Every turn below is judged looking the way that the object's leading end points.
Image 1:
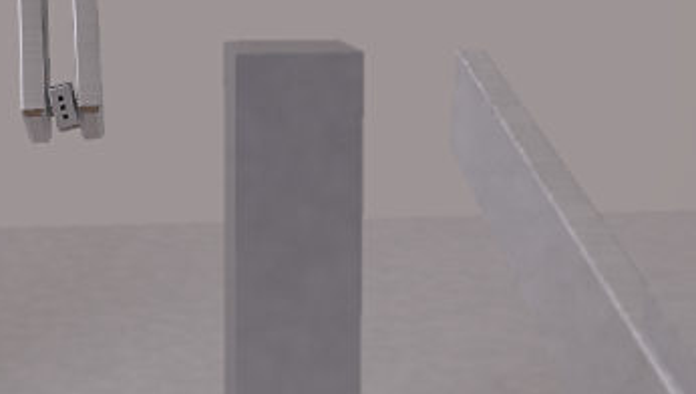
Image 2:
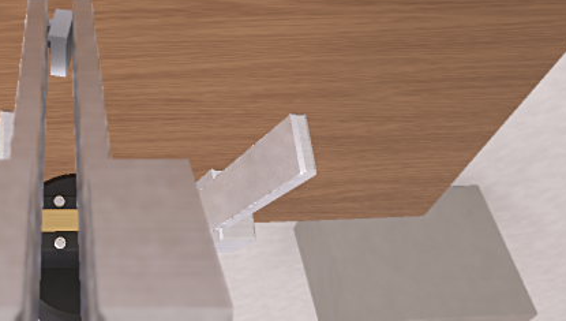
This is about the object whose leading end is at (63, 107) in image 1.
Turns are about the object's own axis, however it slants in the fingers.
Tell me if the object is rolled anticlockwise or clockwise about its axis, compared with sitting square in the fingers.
clockwise
